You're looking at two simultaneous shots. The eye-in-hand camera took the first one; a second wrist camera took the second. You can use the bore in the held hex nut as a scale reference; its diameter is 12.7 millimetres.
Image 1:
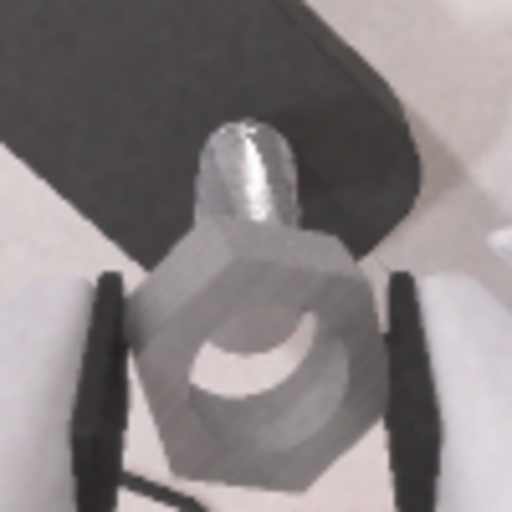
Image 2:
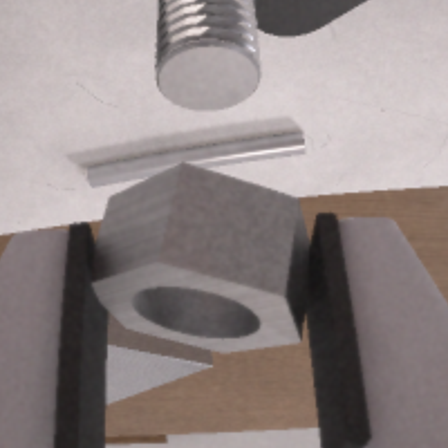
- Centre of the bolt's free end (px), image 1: [245, 301]
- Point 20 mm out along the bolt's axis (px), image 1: [243, 395]
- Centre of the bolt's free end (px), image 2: [208, 80]
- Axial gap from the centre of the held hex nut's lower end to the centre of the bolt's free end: 16 mm
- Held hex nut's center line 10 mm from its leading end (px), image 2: [195, 313]
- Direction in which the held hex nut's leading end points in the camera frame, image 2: [0.16, -0.93, 0.33]
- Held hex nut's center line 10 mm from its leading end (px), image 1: [269, 379]
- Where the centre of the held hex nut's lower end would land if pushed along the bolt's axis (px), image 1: [244, 260]

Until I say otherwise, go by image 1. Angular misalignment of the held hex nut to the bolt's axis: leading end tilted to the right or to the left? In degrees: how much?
Left, 13°
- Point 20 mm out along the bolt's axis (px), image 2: [214, 239]
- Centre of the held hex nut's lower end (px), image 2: [214, 223]

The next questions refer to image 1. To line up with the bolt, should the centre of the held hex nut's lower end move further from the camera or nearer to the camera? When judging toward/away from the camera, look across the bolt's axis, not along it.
Further

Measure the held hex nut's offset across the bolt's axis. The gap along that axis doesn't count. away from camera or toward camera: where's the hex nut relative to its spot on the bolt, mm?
toward camera, 4 mm
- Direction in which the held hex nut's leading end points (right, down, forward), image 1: [-0.22, -0.42, 0.88]
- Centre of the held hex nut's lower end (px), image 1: [242, 328]
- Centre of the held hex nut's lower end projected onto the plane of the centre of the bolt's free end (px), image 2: [209, 104]
